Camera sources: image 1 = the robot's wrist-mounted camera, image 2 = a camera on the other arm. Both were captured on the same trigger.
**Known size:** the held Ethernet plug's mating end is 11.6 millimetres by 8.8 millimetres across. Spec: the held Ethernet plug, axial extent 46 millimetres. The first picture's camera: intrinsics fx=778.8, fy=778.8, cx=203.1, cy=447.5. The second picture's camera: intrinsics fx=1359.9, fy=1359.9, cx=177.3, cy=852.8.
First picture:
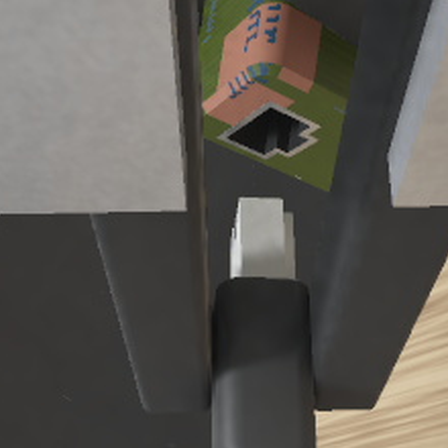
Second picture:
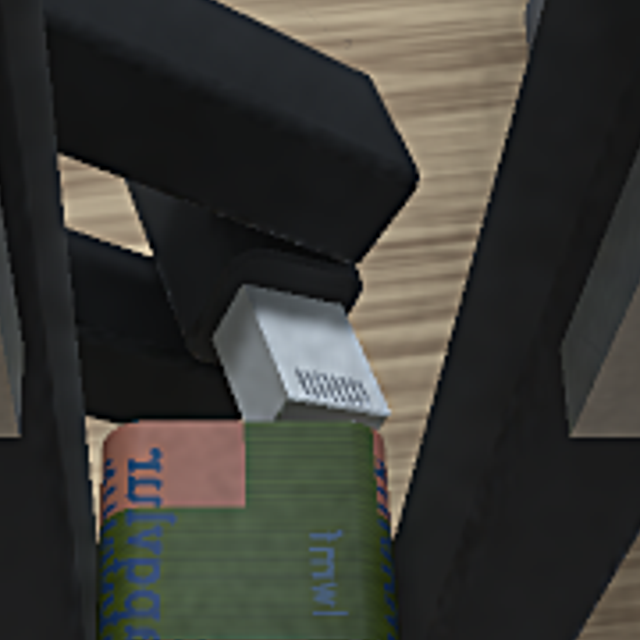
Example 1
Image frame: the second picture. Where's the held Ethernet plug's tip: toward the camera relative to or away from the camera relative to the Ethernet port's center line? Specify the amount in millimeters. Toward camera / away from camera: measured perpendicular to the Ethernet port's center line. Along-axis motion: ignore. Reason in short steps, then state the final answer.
The second picture: leading end at (323, 432), Ethernet port at (260, 496)
The first picture: leading end at (255, 219), Ethernet port at (267, 132)
Let g be the gap along the axis, d the offset away from the second picture's camera, and s the offset to the right in the second picture
s ≈ 6.0 mm
In the second picture it looks 5.5 mm out along the axis: 0.78 g - 0.63 d + 0.02 s = 5.5
In the first picture it looks 13.0 mm out along the axis: 0.88 g + 0.28 d + 0.38 s = 13.0
Solving: g = 10.7 mm, d = 4.7 mm
Answer: Away, 4.7 mm

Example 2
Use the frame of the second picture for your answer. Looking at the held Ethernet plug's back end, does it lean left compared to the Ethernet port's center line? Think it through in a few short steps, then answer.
Leading end at (323, 432)
20 mm back along its center line: (261, 284)
If it were straight, that would be at (314, 276)
The difference has a component of 53.6 px left
At about 10.06 px/mm, that's 53.6 / 10.06 = 5.3 mm
Its back end leans asin(5.3 / 20) = 15° that way, so its leading end points right
Answer: Yes

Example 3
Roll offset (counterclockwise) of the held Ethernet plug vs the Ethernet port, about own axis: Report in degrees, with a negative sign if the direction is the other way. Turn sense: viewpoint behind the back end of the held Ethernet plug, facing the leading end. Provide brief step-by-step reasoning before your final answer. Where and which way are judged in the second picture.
Across its leading end, its midline runs from (300, 466) to (347, 397)
Matched to the Ethernet port, that would run from (319, 465) to (328, 398)
So it's rolled about 26° counterclockwise
Answer: 26
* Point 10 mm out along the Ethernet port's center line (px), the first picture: (257, 194)
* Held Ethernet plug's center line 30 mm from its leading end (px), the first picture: (260, 392)
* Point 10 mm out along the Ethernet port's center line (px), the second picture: (257, 408)
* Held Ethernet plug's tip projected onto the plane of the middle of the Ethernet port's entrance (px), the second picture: (328, 525)
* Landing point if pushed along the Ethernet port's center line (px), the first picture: (265, 156)
